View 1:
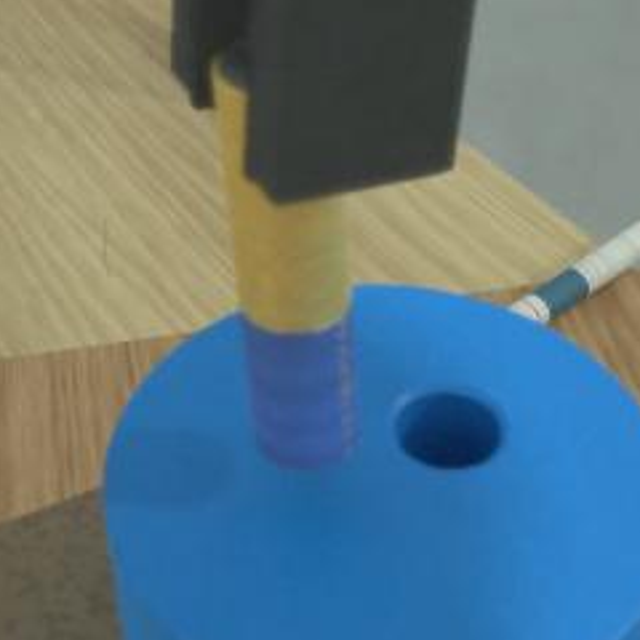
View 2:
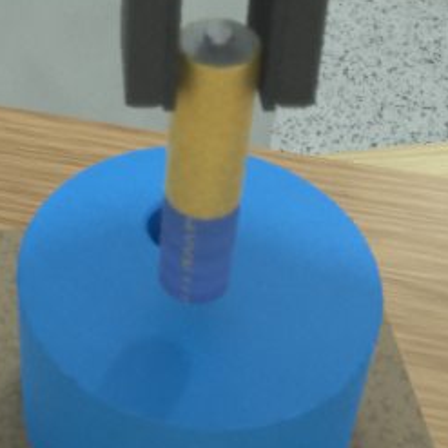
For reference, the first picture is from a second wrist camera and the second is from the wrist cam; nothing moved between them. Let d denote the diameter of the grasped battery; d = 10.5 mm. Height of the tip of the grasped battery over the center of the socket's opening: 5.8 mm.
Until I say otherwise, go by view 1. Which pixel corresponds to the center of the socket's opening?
[447, 425]

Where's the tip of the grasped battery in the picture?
[306, 434]

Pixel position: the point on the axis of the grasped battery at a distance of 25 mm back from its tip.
[289, 237]

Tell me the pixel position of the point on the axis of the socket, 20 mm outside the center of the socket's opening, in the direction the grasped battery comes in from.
[449, 275]

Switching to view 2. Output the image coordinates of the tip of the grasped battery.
[193, 277]

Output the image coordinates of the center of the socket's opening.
[180, 225]

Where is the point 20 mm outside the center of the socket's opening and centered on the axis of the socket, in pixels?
[187, 132]

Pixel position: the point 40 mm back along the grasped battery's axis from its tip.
[215, 66]

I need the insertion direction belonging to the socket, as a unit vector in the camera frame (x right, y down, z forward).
[0.00, 0.81, 0.58]

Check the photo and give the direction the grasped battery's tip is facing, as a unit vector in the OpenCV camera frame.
[0.00, 0.80, 0.61]

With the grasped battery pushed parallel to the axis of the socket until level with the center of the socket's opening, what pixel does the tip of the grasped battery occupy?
[191, 303]

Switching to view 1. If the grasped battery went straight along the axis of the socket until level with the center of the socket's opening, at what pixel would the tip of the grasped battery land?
[308, 475]

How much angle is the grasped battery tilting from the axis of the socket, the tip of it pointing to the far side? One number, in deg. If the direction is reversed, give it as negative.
1

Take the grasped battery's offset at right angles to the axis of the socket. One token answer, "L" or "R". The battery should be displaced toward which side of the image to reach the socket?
R

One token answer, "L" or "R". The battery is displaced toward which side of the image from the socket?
L

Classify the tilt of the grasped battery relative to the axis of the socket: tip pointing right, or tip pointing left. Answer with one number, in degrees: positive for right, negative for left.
1

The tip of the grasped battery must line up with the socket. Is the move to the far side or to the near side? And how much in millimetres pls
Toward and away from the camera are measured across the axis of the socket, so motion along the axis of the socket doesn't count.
Far side, 7.4 mm

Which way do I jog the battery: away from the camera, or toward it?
away
